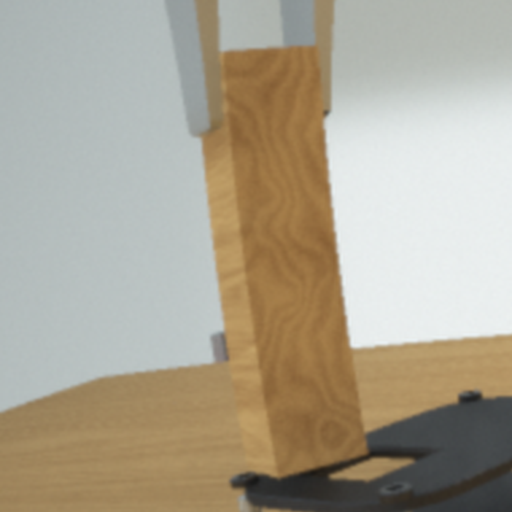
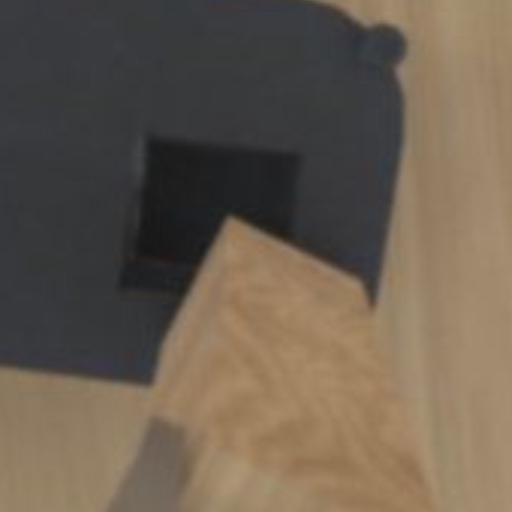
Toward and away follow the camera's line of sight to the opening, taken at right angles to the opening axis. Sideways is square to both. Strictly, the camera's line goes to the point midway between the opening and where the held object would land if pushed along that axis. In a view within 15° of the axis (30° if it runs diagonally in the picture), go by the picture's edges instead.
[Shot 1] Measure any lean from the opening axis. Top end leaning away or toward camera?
away
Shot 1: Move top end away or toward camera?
toward
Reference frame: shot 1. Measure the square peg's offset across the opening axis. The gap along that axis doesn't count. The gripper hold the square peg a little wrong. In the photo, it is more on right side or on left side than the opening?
Left side
